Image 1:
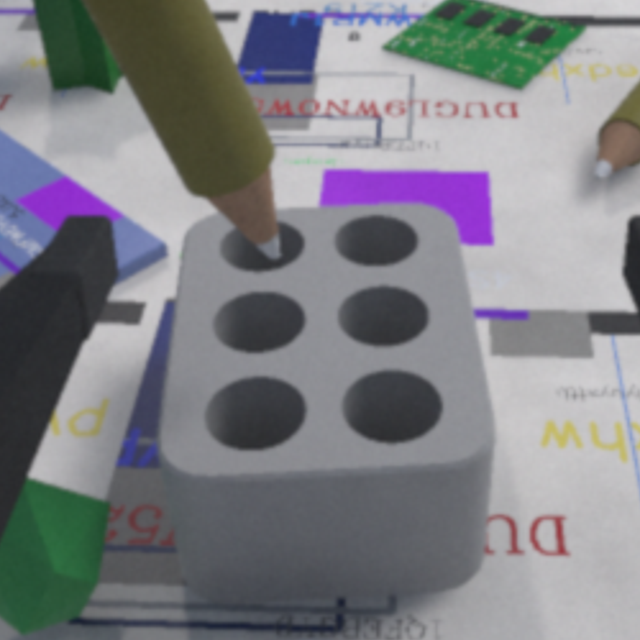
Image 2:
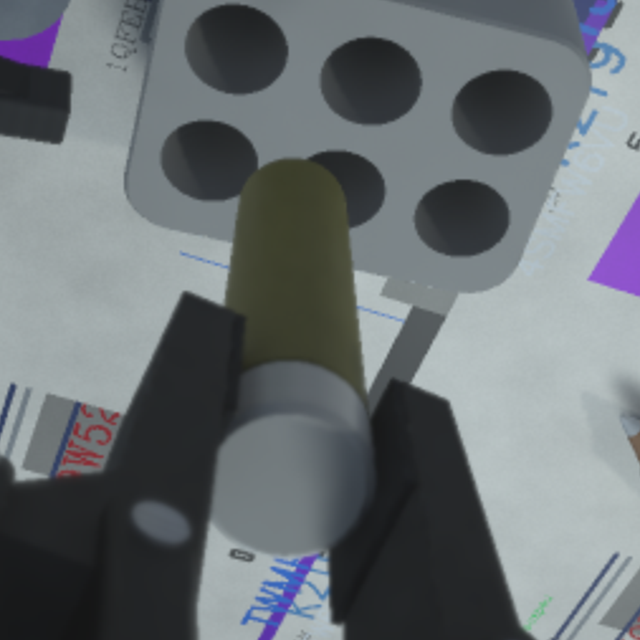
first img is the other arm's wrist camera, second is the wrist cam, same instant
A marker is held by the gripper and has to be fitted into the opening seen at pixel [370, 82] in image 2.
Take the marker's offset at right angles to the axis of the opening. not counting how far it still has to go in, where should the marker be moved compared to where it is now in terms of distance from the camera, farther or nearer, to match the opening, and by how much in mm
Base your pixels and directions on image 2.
nearer, 3.3 mm

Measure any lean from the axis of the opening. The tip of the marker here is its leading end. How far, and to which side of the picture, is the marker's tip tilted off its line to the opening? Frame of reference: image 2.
2.5° to the left

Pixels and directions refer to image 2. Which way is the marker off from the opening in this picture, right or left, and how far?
Left, 13.9 mm

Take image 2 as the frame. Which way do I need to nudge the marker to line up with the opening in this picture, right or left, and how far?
Right, 13.9 mm

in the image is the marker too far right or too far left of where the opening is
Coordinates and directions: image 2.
too far left

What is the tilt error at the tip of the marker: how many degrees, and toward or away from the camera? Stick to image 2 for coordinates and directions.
17.4° away from the camera
